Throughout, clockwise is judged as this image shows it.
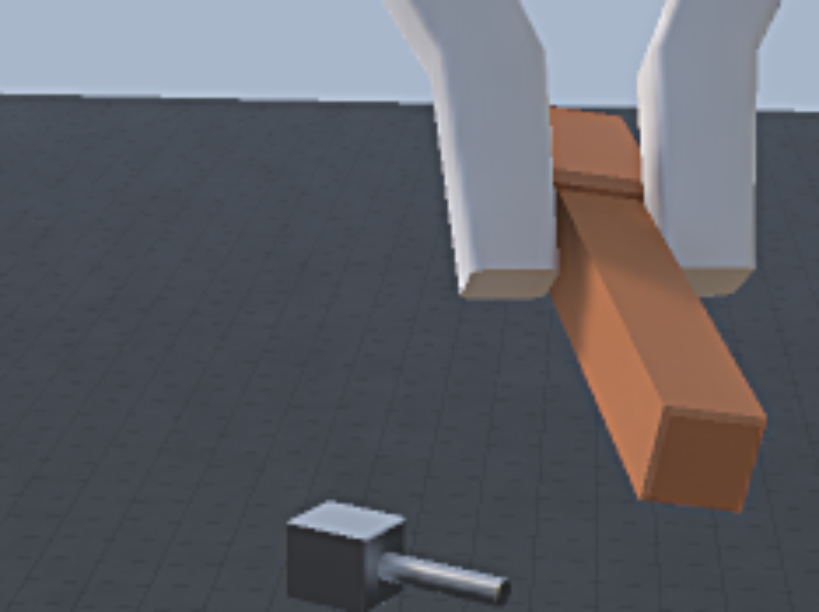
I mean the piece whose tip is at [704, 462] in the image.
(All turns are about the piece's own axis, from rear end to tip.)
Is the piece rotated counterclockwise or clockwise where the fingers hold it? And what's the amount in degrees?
8.8° clockwise
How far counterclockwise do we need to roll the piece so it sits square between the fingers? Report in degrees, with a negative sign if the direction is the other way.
8.8
